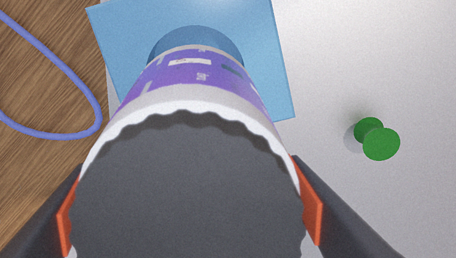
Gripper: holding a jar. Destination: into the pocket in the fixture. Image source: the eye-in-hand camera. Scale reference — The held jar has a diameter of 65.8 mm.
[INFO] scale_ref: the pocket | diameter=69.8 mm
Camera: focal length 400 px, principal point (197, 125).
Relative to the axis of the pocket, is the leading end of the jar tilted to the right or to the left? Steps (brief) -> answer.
Leading end at (194, 106)
50 mm back along its center line: (192, 143)
If it were straight, that would be at (188, 146)
The difference has a component of 4.0 px to the right
At about 2.43 px/mm, that's 4.0 / 2.43 = 1.6 mm
Its rear end leans asin(1.6 / 50) = 2° that way, so its leading end points to the left
So: left
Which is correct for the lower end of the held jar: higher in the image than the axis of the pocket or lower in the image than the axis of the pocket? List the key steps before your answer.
Leading end at (194, 106), pocket at (195, 76)
Gap along the axis ≈ 72.6 mm
Pushed straight in, it lands at (200, 73)
Its miss has a component of 3.1 px toward the top of the picture
Scale that way ≈ 1.4 px/mm
Offset = 3.1 / 1.4 = 2.2 mm
So: higher
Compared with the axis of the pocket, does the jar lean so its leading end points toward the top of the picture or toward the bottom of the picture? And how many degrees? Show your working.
Leading end at (194, 106)
50 mm back along its center line: (192, 143)
If it were straight, that would be at (188, 146)
The difference has a component of 2.6 px toward the top of the picture
At about 2.22 px/mm, that's 2.6 / 2.22 = 1.2 mm
Its rear end leans asin(1.2 / 50) = 1° that way, so its leading end points toward the bottom of the picture
So: down, 1 degree
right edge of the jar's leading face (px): (253, 107)
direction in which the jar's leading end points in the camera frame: [0.01, -0.35, 0.94]
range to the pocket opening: 28.2 cm
